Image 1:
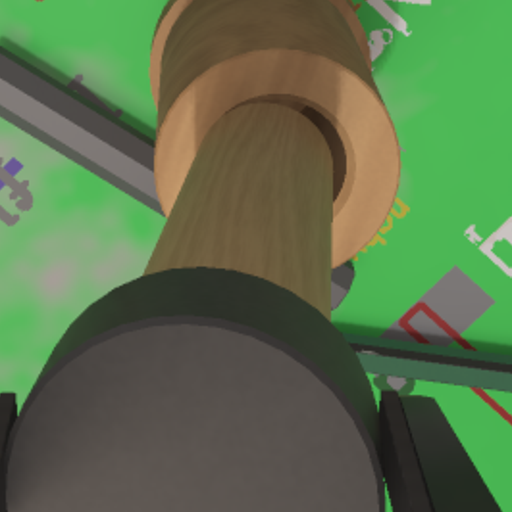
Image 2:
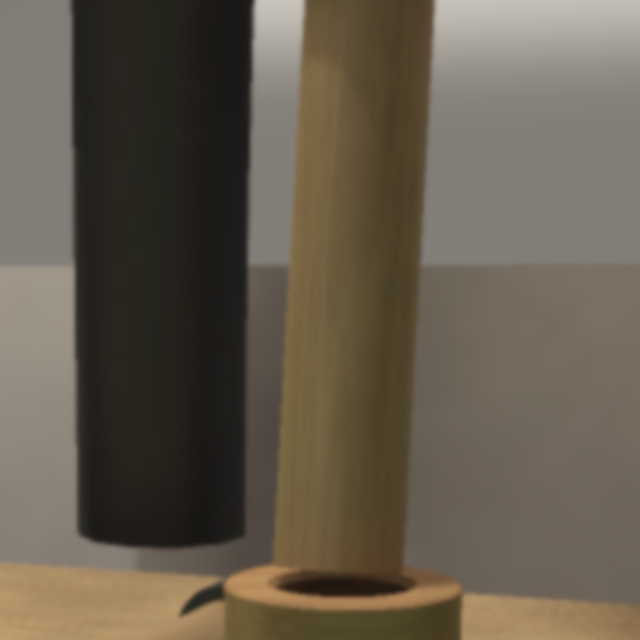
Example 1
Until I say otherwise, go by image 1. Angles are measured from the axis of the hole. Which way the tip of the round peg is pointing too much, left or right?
It points too much to the right.

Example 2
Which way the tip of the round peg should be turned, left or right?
It should be turned to the left.

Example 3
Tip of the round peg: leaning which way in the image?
Right

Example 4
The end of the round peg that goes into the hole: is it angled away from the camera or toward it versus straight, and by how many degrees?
Away from the camera, 7°

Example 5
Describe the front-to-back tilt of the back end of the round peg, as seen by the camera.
Leaning toward the camera

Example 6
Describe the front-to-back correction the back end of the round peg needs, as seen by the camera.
Leaning away from the camera

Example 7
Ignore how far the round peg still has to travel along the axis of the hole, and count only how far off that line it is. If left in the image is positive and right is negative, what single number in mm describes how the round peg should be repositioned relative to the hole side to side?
-1.9 mm

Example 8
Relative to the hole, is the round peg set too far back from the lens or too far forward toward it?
Too far forward toward the lens, 0.7 mm.

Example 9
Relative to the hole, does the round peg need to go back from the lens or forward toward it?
Back from the lens, 0.7 mm.

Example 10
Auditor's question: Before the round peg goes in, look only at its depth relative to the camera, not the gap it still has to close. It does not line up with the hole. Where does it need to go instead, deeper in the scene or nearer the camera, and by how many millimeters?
Deeper in the scene, 0.7 mm
